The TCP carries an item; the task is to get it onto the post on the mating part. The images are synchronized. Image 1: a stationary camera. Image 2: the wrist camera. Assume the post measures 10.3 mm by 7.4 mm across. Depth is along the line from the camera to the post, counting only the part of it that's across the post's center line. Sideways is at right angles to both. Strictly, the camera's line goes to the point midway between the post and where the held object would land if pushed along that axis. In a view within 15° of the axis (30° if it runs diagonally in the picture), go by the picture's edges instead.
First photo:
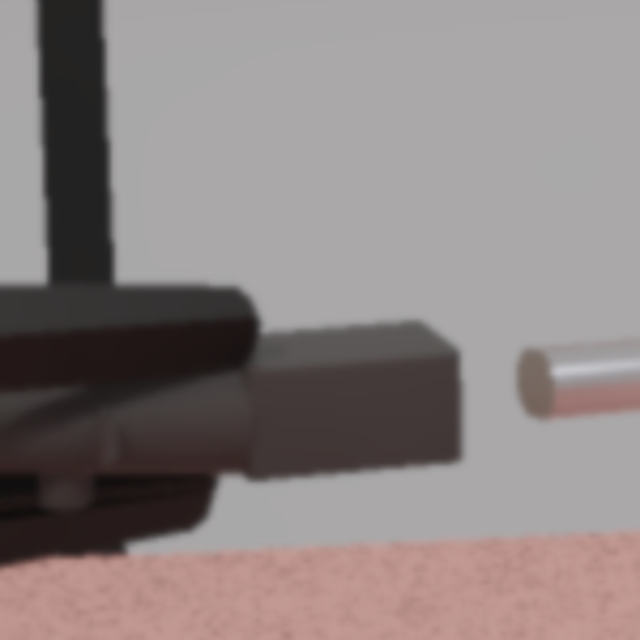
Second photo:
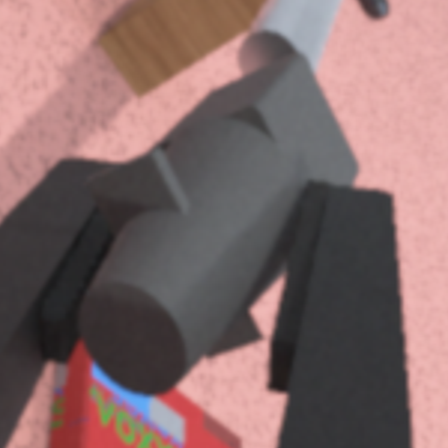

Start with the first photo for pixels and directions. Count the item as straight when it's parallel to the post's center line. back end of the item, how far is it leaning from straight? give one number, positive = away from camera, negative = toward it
+6.1°

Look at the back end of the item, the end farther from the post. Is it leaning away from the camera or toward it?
Away

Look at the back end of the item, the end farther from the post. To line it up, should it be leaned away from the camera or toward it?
Toward it

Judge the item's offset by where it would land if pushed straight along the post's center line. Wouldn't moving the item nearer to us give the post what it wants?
No
